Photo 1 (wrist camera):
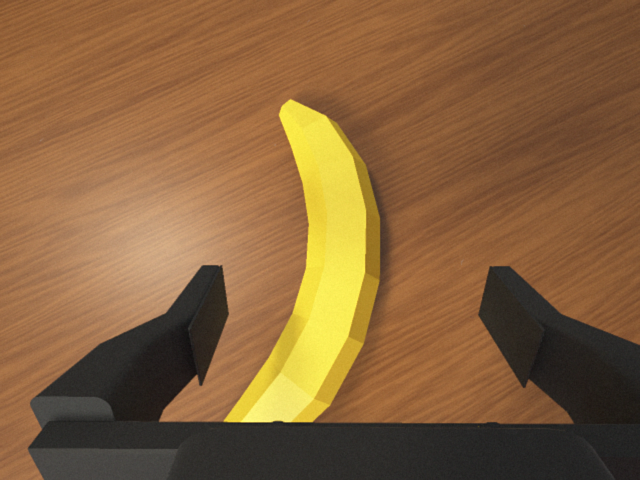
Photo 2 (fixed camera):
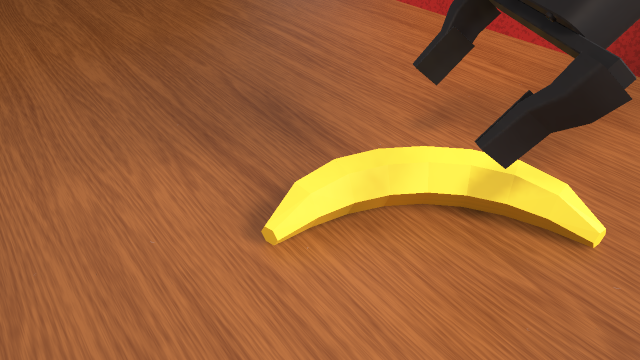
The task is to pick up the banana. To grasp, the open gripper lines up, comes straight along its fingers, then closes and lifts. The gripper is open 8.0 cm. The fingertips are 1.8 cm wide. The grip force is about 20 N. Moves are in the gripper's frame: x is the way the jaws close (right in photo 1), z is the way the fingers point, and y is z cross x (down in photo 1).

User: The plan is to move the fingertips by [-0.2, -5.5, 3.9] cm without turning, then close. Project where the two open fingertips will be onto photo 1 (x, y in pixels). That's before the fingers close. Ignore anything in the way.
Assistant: [228, 92] and [462, 92]

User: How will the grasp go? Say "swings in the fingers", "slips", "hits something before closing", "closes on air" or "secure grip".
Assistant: closes on air

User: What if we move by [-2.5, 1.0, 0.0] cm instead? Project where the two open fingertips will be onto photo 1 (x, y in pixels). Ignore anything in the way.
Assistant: [151, 315] and [398, 316]

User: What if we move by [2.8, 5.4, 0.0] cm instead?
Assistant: [315, 411] and [529, 412]

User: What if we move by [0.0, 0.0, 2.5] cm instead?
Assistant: [242, 252] and [456, 252]

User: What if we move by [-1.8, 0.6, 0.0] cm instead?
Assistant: [170, 306] and [421, 307]

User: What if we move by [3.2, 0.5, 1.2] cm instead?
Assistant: [327, 281] and [558, 282]
